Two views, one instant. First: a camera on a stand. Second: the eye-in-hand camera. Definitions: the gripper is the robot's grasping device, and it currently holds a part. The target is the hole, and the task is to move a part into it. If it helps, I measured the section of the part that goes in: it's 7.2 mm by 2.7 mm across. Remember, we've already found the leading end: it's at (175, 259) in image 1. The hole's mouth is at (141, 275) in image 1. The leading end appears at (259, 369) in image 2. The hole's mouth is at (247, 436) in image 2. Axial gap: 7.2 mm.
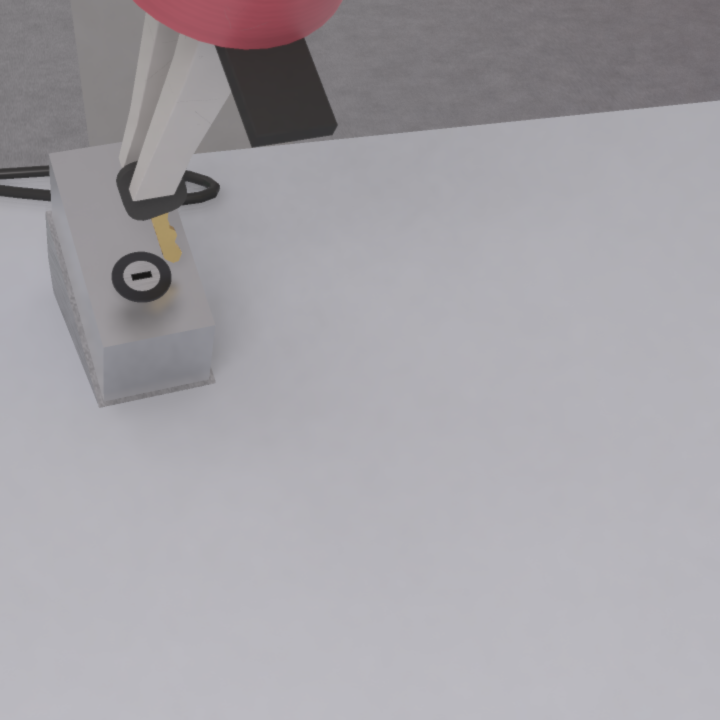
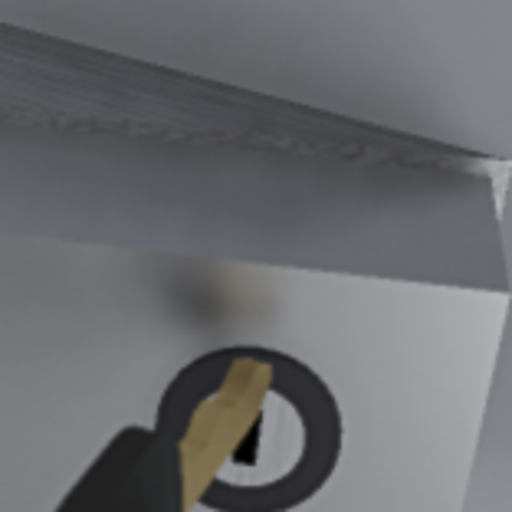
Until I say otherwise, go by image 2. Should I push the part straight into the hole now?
Not yet. Tilt the part's tail end 17.6 degrees to the right and 12.8 degrees toward the viewer, pivoting on its leading end. Twist it 3.4 degrees clockwise, as seen from its tail end. Shift the part 12.1 mm away from the viewer. Then guide it straight in.
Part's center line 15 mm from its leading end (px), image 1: (165, 228)
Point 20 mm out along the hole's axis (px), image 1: (142, 244)
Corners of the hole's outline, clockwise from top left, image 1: (130, 274), (150, 270), (152, 277), (132, 281)
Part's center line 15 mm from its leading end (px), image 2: (199, 449)
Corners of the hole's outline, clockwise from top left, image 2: (237, 406), (263, 409), (255, 466), (230, 463)
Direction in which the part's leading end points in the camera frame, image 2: [0.48, -0.61, 0.63]
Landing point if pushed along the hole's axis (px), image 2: (263, 342)
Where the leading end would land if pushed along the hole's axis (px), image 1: (174, 270)
